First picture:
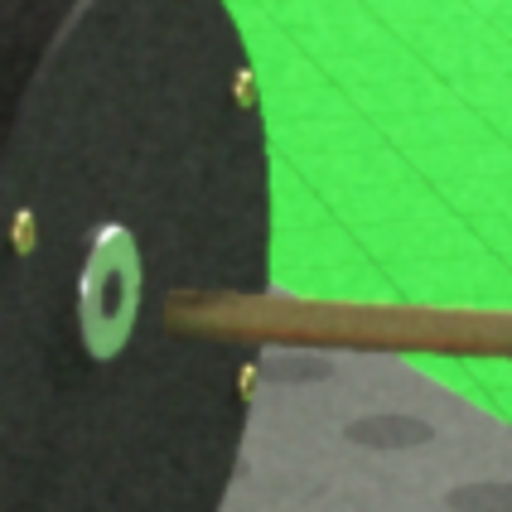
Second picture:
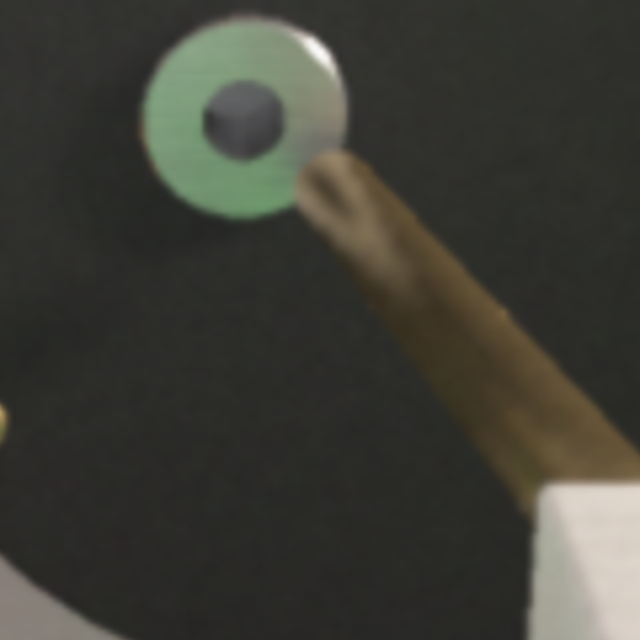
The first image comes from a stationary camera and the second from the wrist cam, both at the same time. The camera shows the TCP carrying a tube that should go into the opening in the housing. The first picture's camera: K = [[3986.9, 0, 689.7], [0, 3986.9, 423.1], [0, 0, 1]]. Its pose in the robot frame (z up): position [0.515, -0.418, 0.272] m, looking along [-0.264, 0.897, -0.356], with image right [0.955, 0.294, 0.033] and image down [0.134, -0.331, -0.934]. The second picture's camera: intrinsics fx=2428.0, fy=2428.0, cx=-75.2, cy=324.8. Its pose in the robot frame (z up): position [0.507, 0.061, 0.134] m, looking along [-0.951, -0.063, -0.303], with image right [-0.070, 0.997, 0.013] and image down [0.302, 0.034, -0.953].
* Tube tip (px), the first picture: (171, 314)
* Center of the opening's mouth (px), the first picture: (112, 294)
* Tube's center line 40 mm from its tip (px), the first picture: (437, 331)
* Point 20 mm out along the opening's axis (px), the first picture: (241, 312)
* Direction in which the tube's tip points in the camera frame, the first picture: [-0.98, -0.06, 0.21]
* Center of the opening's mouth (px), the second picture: (243, 121)
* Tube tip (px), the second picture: (333, 189)
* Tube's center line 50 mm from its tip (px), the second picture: (453, 332)
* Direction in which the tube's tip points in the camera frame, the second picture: [-0.01, -0.26, 0.97]
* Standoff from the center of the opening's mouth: 5.5 mm
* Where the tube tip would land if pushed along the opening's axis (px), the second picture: (328, 175)
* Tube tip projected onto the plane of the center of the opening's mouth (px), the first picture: (136, 309)

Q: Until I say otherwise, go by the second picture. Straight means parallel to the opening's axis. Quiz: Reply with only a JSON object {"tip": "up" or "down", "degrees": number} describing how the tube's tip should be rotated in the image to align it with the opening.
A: {"tip": "up", "degrees": 3}

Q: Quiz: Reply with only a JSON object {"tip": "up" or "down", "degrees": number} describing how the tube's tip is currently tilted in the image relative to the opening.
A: {"tip": "down", "degrees": 3}

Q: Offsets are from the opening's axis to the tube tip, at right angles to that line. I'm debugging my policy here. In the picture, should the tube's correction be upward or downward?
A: Upward

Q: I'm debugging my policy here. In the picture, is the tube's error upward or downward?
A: Downward

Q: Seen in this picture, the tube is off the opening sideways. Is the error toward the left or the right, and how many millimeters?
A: Toward the right, 8.1 mm

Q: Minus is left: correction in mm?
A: -8.1 mm

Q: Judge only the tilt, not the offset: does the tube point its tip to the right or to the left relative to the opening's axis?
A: Left

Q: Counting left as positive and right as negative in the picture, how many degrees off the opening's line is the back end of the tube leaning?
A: -5°

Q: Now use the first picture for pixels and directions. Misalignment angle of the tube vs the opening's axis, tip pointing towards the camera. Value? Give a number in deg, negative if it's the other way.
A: +3
